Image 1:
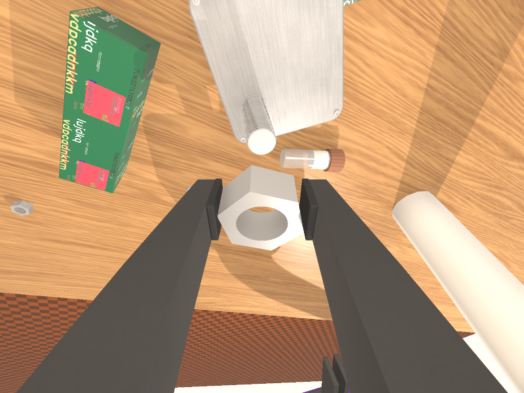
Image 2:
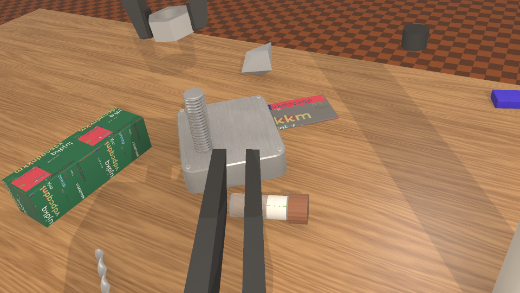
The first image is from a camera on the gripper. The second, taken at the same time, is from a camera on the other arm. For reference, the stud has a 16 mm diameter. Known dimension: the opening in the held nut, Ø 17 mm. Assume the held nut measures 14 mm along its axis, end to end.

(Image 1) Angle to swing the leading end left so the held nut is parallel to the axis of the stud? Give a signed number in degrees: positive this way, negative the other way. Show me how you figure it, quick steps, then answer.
Leading end at (261, 196)
10 mm back along its center line: (261, 216)
If it were straight, that would be at (265, 216)
The difference has a component of 3.3 px left
At about 2.96 px/mm, that's 3.3 / 2.96 = 1.1 mm
Its tail end leans asin(1.1 / 10) = 6° that way, so its leading end points right
Final answer: +6

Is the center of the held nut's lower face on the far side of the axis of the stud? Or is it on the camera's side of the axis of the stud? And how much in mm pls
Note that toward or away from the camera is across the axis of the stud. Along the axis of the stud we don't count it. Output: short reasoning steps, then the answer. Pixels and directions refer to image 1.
Image 1: leading end at (261, 196), stud at (261, 142)
Image 2: leading end at (174, 33), stud at (193, 92)
Let g be the gap along the axis, d the offset away from image 1's camera, and s the offset to the right in image 1
s ≈ -4.6 mm
In image 1 it looks 19.0 mm out along the axis: 0.5 g + 0.87 d + 0.03 s = 19.0
In image 2 it looks 40.8 mm out along the axis: 0.87 g - 0.49 d - 0.05 s = 40.8
Solving: g = 44.6 mm, d = -3.6 mm
Final answer: 3.6 mm to the camera's side

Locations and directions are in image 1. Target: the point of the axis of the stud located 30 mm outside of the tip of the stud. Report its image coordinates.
(269, 177)

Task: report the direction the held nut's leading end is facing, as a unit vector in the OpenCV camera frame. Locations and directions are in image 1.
[0.00, -0.67, 0.74]

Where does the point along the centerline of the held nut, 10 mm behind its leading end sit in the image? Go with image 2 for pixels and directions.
(169, 19)

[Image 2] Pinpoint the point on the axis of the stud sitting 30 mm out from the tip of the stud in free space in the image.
(185, 54)

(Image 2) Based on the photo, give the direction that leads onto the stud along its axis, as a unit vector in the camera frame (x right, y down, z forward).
[0.08, 0.79, 0.61]

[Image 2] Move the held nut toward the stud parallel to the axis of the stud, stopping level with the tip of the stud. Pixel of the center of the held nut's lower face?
(186, 91)

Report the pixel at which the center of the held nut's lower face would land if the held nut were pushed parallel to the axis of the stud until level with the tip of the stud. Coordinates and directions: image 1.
(252, 138)

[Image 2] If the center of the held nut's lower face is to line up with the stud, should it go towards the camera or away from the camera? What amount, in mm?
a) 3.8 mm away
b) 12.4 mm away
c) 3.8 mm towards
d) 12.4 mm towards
c

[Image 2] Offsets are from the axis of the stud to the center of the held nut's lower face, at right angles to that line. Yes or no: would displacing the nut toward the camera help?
Yes
